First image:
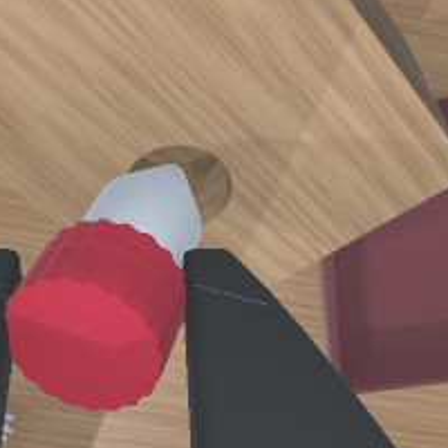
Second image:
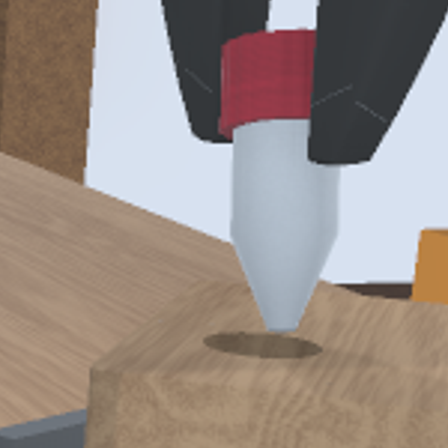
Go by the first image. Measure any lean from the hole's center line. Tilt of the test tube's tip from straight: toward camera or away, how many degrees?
Away, 9°
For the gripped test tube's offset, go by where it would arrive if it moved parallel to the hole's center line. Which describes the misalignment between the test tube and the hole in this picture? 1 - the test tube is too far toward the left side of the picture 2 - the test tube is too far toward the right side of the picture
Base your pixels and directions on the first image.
1
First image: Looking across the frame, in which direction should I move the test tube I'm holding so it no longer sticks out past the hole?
To the right.
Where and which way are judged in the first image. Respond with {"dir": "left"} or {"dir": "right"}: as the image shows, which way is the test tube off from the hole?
{"dir": "left"}
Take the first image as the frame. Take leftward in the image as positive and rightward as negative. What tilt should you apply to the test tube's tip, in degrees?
16°
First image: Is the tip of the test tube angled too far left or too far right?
Too far right
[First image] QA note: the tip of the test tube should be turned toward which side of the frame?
Left
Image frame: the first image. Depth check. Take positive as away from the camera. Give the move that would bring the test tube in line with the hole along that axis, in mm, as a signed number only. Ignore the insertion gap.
+5
